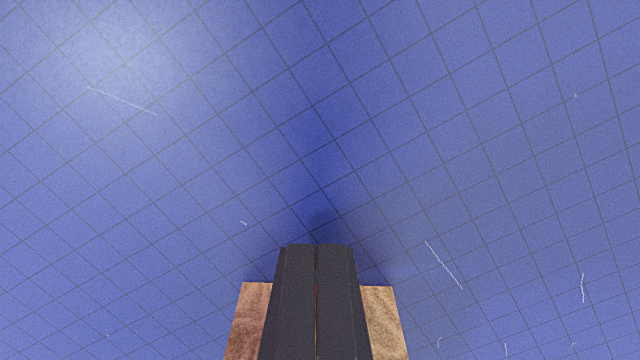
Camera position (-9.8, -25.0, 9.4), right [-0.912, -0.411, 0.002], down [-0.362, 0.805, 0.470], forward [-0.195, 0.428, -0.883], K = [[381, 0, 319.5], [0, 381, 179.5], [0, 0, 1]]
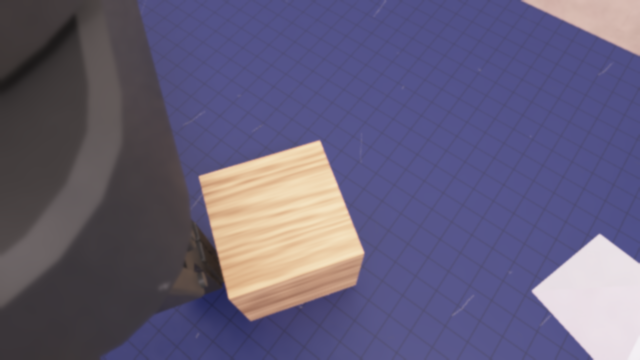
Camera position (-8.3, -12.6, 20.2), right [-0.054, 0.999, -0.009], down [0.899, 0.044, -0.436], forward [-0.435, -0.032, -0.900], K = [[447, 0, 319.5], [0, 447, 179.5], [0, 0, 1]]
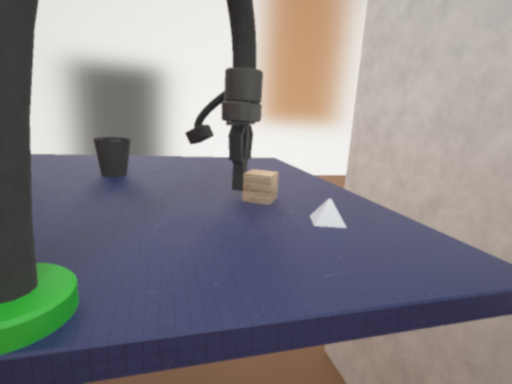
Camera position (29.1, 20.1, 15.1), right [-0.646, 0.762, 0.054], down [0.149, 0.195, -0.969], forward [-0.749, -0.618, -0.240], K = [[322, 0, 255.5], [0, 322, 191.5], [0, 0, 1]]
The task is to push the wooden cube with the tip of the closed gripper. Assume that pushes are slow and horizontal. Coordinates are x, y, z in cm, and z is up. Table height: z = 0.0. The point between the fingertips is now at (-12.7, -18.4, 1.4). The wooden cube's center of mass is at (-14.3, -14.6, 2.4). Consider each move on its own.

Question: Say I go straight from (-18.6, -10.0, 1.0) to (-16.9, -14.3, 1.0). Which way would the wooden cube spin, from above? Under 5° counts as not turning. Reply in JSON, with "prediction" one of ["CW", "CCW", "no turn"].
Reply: {"prediction": "CCW"}

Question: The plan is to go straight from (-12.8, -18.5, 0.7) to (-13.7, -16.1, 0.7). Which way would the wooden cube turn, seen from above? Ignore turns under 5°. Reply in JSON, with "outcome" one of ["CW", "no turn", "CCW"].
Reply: {"outcome": "no turn"}

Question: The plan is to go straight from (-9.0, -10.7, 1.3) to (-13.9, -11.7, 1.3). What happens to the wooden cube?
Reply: It slides, and turns counterclockwise by about 25° (seen from above).
